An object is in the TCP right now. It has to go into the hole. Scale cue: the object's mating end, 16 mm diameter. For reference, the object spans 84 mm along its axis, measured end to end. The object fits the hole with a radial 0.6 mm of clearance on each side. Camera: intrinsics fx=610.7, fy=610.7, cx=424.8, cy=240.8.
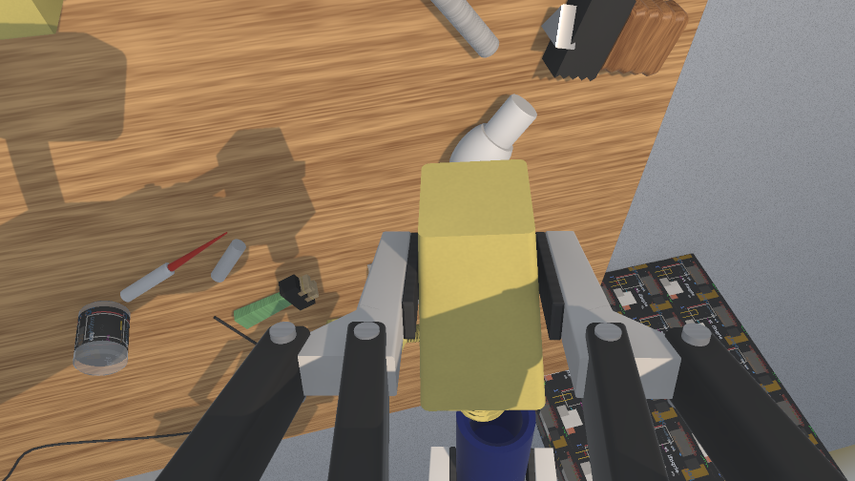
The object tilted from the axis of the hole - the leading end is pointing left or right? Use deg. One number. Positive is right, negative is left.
3
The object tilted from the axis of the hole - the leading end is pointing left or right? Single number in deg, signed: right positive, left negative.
3
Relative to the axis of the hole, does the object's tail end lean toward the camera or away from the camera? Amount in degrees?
0 degrees
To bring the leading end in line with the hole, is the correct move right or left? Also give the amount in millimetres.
Right, 4.6 mm
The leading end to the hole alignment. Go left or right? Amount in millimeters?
Right, 4.6 mm
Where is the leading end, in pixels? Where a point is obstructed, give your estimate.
(482, 399)
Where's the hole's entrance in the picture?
(495, 415)
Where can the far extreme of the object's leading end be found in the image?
(484, 378)
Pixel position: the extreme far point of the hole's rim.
(497, 391)
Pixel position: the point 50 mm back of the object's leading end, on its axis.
(478, 297)
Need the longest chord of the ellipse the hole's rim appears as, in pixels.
55 px
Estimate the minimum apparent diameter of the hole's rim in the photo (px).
49 px
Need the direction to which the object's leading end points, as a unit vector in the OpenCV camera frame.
[0.09, 0.70, 0.71]
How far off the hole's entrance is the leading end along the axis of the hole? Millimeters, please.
10.2 mm
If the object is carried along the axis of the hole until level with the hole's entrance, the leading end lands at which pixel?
(481, 415)
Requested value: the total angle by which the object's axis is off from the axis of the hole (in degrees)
3 degrees
